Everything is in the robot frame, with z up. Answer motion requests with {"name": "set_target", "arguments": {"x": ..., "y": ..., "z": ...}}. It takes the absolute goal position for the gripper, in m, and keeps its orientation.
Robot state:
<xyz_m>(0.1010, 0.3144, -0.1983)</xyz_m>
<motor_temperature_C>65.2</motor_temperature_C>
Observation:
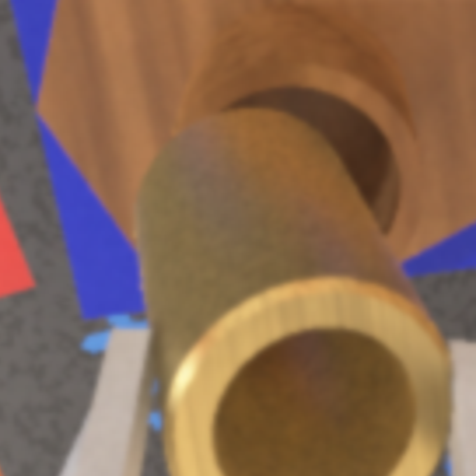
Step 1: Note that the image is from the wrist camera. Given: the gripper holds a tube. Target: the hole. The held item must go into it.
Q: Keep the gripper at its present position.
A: {"name": "set_target", "arguments": {"x": 0.1010, "y": 0.3144, "z": -0.1983}}
